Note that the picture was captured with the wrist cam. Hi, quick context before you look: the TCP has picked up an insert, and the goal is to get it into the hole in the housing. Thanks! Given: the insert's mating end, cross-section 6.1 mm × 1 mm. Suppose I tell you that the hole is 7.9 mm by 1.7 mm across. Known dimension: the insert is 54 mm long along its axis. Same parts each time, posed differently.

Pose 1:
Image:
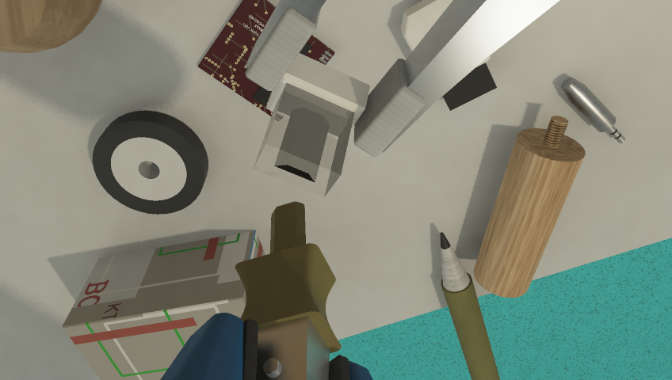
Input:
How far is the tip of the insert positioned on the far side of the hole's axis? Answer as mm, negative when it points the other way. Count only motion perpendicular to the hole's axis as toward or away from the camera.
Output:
0.1

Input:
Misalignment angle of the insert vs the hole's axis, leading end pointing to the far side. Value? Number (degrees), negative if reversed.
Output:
12

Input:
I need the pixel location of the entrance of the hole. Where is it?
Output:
[296, 171]

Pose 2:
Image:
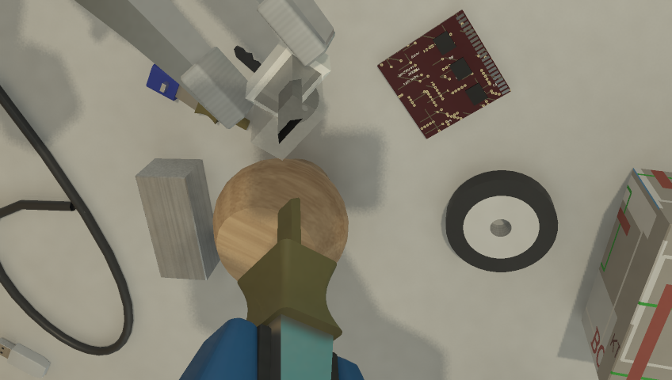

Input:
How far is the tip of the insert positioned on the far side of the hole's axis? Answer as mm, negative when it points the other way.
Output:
0.0

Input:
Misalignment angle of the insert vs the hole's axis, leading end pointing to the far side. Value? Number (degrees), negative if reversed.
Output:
0

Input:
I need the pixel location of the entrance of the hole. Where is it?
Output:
[287, 129]

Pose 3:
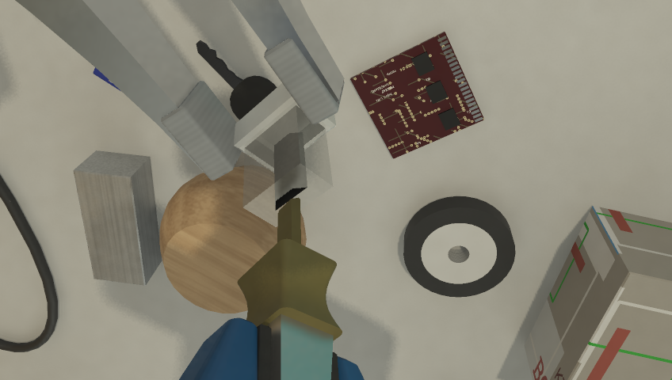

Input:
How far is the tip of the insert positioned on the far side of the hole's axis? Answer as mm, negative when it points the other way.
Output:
-0.1

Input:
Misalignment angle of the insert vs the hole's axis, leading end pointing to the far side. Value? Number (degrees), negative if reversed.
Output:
3

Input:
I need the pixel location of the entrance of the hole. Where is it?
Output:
[287, 197]

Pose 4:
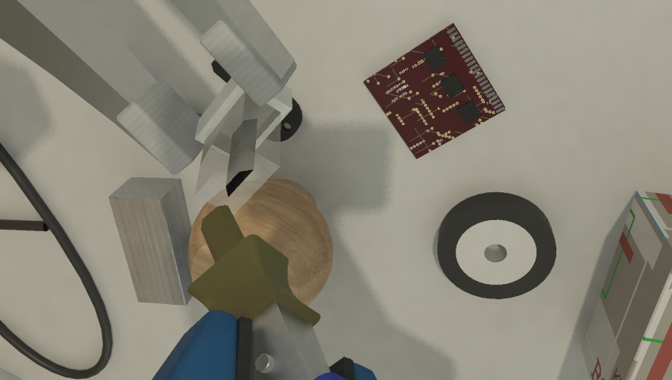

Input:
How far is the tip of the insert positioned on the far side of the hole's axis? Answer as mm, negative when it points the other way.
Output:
3.4

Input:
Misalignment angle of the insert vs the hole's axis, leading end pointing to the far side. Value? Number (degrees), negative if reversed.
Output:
7

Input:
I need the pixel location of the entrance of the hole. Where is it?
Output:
[236, 181]

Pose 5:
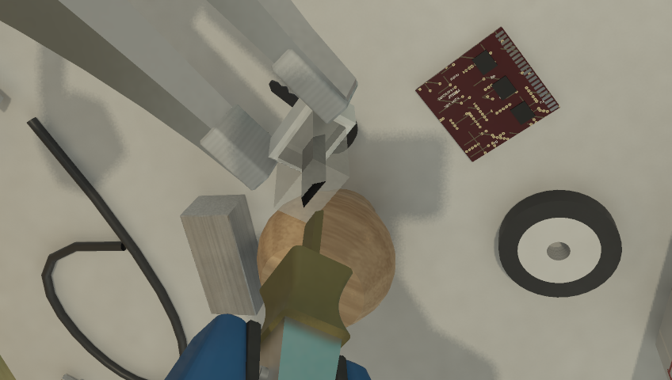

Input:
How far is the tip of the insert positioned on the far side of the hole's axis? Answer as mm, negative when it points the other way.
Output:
-1.5

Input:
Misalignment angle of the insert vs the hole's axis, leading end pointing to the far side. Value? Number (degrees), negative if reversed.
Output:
3

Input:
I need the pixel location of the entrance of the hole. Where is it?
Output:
[310, 192]
